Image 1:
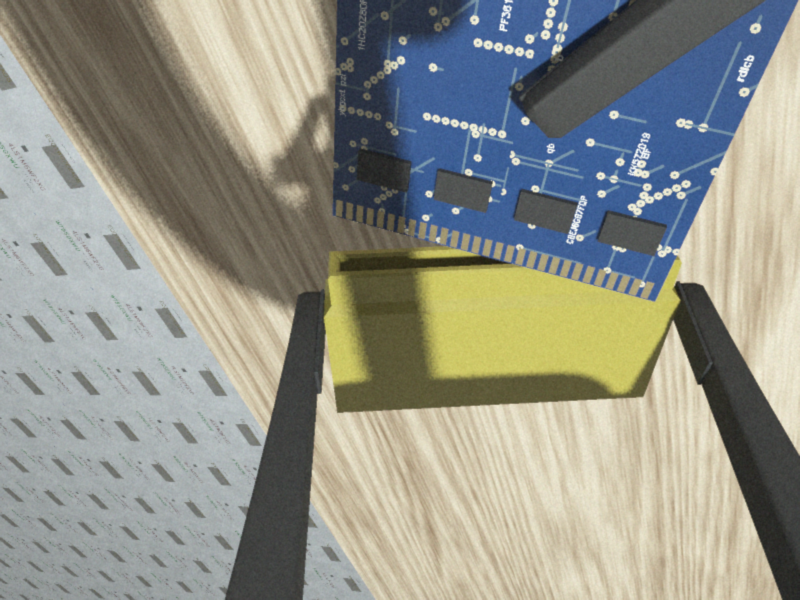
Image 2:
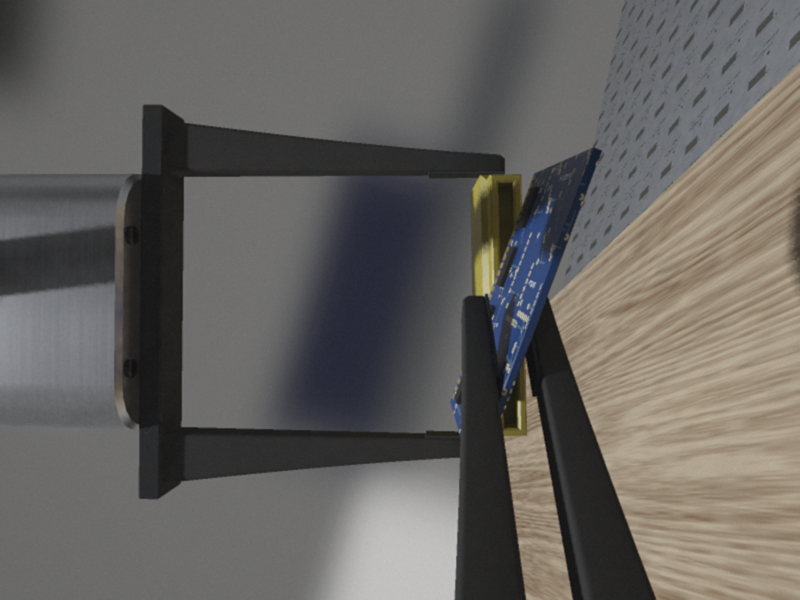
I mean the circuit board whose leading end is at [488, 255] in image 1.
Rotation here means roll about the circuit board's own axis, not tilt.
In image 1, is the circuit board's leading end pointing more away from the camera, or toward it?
Away
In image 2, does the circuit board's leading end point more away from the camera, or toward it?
Away
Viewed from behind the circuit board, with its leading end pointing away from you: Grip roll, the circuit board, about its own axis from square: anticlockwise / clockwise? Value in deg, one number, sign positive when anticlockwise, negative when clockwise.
-21
